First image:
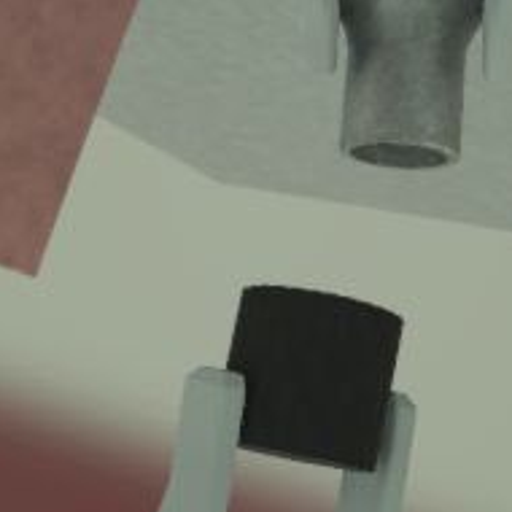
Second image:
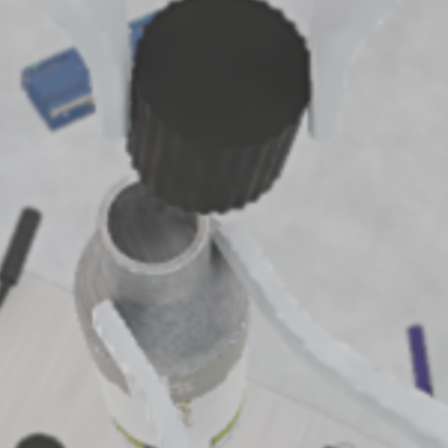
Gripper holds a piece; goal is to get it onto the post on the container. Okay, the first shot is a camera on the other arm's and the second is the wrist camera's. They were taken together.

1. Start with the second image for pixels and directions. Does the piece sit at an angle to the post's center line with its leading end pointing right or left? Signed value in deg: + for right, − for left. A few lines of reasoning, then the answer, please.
Leading end at (207, 139)
20 mm back along its center line: (221, 78)
If it were straight, that would be at (204, 77)
The difference has a component of 16.9 px right
At about 7.13 px/mm, that's 16.9 / 7.13 = 2.4 mm
Its tail end leans asin(2.4 / 20) = 7° that way, so its leading end points left
So: -7
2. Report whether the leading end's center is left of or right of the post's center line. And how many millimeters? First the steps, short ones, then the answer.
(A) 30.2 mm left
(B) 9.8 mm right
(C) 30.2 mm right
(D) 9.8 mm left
Leading end at (207, 139), post at (152, 220)
Gap along the axis ≈ 25.2 mm
Pushed straight on, it lands at (208, 202)
Its miss has a component of 57.3 px right
Scale that way ≈ 5.85 px/mm
Offset = 57.3 / 5.85 = 9.8 mm
So: B
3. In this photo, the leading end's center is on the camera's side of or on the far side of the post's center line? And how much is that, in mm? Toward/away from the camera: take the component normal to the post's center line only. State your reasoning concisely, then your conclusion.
The second image: leading end at (207, 139), post at (152, 220)
The first image: leading end at (323, 306), post at (399, 156)
Let g be the gap along the axis, d the offset away from the second image's camera, and s the offset to the right in the second image
s ≈ 9.8 mm
In the second image it looks 11.3 mm out along the axis: 0.38 g + 0.92 d - 0.05 s = 11.3
In the first image it looks 23.9 mm out along the axis: 0.97 g + 0.21 d - 0.11 s = 23.9
Solving: g = 25.2 mm, d = 2.4 mm
So: 2.4 mm to the far side
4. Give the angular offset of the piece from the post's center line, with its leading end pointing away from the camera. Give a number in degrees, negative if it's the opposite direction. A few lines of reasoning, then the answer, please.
Leading end at (207, 139)
20 mm back along its center line: (221, 78)
If it were straight, that would be at (204, 77)
The difference has a component of 1.6 px towards the camera
At about 6.3 px/mm, that's 1.6 / 6.3 = 0.3 mm
Its tail end leans asin(0.3 / 20) = 1° that way, so its leading end points away from the camera
So: 1
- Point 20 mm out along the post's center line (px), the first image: (389, 280)
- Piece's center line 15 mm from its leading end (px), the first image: (303, 401)
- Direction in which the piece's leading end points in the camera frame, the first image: [0.20, -0.95, 0.25]
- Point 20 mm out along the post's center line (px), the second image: (146, 172)
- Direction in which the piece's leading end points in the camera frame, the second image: [-0.01, 0.36, 0.93]
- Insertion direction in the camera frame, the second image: [0.11, 0.36, 0.93]
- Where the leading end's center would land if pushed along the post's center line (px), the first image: (337, 147)
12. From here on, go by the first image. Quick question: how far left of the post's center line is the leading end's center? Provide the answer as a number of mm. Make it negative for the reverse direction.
9.9
